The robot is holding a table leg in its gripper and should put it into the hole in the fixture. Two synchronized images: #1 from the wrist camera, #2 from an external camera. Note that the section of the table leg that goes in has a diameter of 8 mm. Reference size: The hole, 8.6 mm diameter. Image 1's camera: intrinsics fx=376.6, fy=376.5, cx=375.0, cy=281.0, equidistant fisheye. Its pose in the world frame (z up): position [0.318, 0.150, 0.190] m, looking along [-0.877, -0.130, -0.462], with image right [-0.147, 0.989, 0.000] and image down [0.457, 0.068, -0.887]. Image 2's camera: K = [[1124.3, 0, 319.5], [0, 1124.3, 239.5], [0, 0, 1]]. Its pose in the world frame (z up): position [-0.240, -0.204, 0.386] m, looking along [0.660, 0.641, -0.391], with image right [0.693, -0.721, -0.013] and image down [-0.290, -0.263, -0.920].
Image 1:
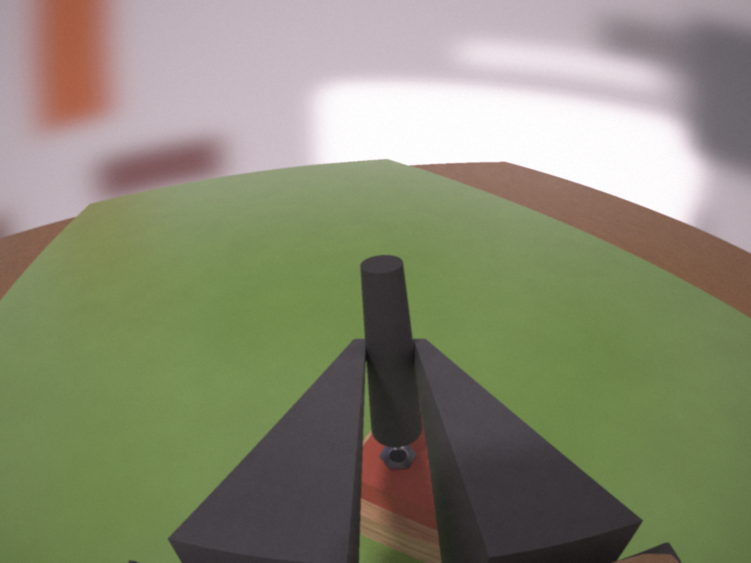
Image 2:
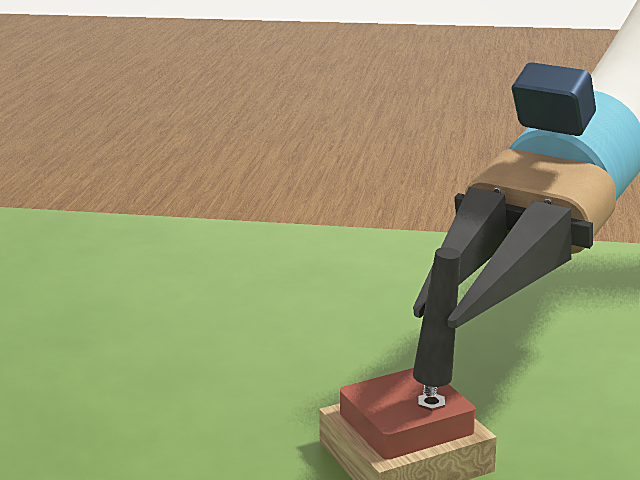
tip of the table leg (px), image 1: (398, 443)
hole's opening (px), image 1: (398, 454)
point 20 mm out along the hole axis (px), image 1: (400, 428)
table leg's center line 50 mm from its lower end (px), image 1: (391, 363)
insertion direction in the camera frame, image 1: [0.00, 0.89, 0.46]
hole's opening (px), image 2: (431, 400)
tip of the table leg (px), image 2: (430, 393)
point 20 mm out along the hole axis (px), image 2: (432, 370)
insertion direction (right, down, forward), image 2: [0.01, 0.92, 0.39]
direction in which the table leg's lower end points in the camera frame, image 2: [-0.06, 0.90, 0.44]
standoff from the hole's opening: 6 mm
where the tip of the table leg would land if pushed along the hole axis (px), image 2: (429, 402)
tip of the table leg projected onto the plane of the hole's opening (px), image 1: (397, 451)
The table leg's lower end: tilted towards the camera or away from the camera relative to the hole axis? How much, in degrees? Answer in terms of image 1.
away, 1°
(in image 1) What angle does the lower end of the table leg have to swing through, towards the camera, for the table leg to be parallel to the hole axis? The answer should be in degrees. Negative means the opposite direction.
1
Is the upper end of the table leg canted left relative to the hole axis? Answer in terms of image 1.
yes
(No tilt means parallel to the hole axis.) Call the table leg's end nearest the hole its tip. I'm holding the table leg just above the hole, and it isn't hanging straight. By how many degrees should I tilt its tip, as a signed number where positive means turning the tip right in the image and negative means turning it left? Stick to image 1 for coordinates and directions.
-5°
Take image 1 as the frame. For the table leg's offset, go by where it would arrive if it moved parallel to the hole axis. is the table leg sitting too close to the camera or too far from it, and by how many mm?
too far from the camera, 2 mm
